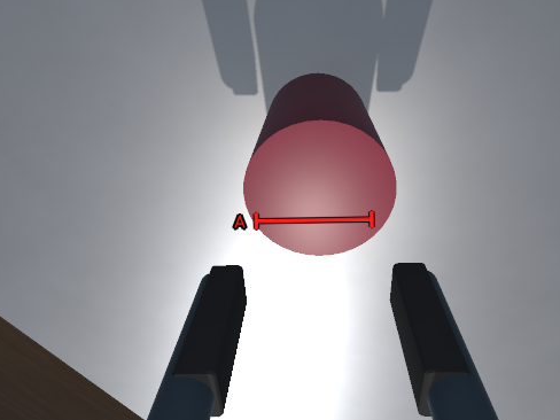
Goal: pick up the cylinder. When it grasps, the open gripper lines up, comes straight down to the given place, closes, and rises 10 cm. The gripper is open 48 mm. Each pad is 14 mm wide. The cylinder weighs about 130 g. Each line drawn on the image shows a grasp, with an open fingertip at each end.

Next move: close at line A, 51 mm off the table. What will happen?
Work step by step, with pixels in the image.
Open fingertips: [256, 221] and [371, 219]
Way in: clear.
The fingers overlap it by 24 mm from their tips.
They meet a corner or a slope.
That's too steep for friction to hold.
Answer: It slips out as the fingers close.
